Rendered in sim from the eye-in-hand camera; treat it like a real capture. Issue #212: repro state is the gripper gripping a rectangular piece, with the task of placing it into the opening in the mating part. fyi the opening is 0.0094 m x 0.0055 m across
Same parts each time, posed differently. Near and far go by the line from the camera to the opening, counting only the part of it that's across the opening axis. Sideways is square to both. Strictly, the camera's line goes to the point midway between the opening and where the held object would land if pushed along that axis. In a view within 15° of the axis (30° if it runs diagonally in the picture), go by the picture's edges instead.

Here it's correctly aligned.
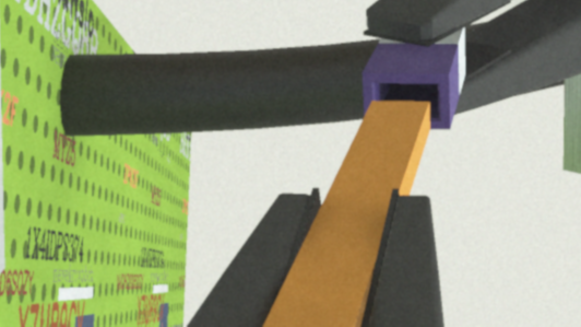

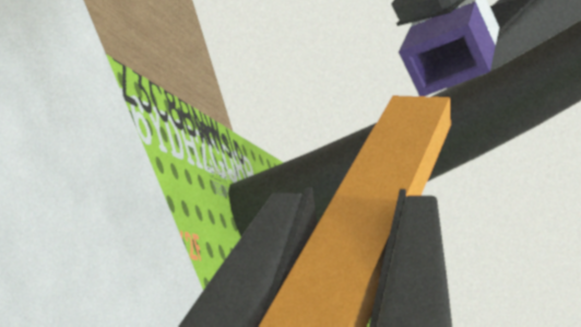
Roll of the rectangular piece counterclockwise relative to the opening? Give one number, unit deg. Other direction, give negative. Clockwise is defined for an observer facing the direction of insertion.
-23
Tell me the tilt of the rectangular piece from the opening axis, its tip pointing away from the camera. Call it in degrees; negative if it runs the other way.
-3
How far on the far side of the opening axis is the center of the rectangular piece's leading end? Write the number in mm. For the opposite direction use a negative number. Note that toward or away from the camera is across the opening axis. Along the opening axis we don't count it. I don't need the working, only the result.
-1.2
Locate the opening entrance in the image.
(444, 61)
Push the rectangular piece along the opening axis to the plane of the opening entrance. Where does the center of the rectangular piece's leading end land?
(441, 54)
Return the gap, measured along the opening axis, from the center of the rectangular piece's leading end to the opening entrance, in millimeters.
23.6
